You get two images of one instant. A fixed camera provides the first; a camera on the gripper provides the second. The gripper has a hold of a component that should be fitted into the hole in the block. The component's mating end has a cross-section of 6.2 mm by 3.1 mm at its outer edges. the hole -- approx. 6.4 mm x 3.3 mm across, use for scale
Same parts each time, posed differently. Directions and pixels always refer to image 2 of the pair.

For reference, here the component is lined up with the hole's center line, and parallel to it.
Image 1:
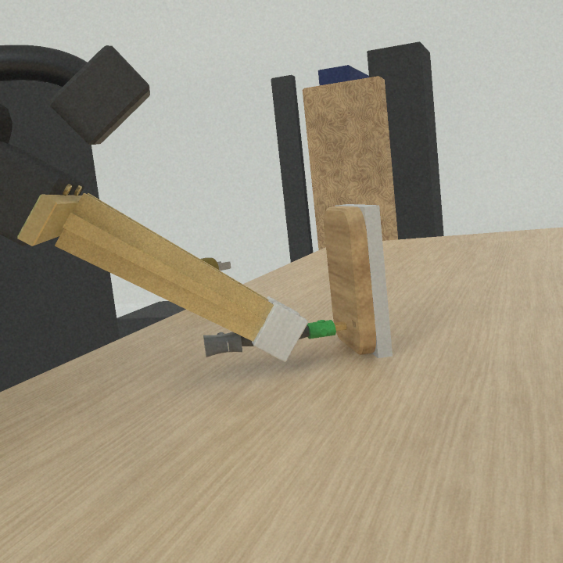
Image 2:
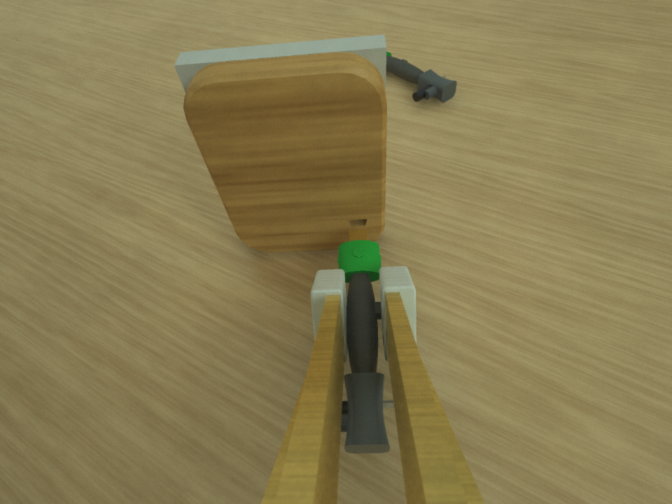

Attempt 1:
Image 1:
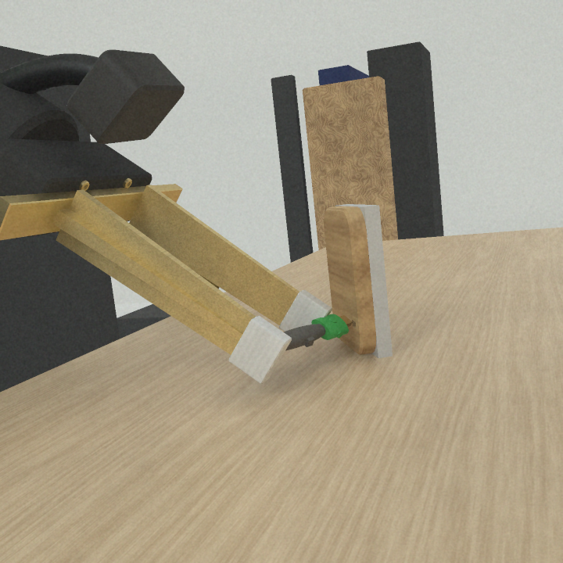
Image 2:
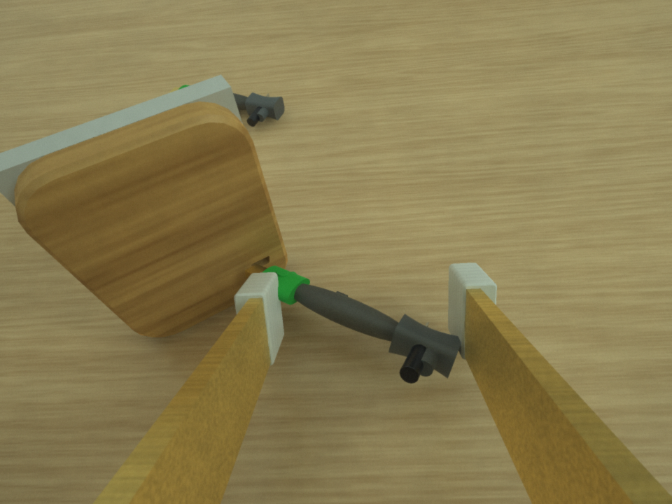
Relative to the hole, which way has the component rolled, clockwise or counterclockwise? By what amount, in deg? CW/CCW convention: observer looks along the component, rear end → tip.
31.6° clockwise
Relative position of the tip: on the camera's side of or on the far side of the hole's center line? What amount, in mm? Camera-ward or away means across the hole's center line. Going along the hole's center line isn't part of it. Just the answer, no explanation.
1 mm to the camera's side
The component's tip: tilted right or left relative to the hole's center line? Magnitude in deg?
32.2° left
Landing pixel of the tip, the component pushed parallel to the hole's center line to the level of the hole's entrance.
(248, 267)
